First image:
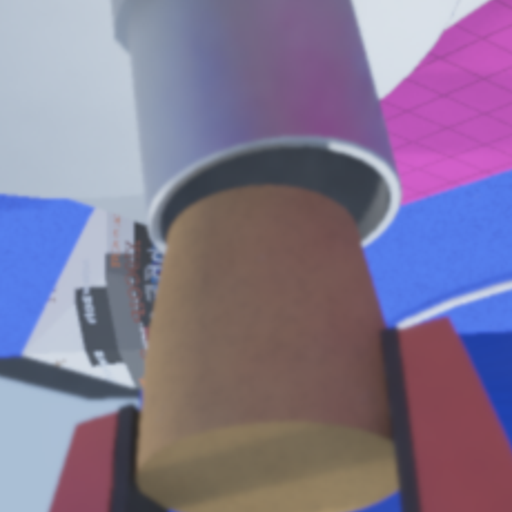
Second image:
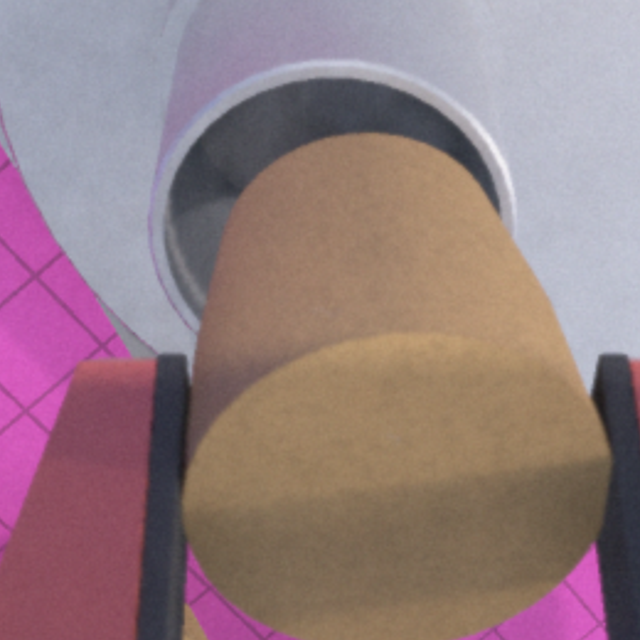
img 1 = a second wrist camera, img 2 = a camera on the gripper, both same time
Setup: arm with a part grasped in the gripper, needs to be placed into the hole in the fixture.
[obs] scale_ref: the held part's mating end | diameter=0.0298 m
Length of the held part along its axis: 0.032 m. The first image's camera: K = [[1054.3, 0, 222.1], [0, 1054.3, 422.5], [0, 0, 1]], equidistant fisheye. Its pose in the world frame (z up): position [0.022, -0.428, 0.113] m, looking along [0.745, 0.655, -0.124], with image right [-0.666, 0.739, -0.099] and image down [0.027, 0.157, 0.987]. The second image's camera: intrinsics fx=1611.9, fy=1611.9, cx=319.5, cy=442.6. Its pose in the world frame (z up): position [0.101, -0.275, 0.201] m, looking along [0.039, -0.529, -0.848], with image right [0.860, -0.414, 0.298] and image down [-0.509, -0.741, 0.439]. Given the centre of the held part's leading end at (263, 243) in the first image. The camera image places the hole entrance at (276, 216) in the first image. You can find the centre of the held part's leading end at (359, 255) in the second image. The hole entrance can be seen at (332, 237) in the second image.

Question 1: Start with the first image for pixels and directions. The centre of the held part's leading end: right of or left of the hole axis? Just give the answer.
left
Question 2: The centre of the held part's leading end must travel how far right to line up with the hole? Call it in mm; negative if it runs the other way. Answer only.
2.3
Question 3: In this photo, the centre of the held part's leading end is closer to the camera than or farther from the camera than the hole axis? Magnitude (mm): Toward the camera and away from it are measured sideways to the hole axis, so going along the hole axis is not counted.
0.6 mm farther
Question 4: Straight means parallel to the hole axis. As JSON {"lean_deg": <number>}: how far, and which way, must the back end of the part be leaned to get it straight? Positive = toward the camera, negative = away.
{"lean_deg": -4}
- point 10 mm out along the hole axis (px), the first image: (288, 283)
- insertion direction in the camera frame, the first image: [-0.12, -0.92, 0.36]
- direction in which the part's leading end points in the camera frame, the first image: [-0.02, -0.91, 0.42]
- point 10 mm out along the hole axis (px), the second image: (333, 293)
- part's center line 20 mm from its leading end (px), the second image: (381, 398)
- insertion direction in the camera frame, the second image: [0.00, -0.58, 0.81]
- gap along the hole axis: 3.3 mm
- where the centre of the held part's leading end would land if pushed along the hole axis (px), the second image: (358, 238)
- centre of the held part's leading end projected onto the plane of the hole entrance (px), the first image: (259, 221)
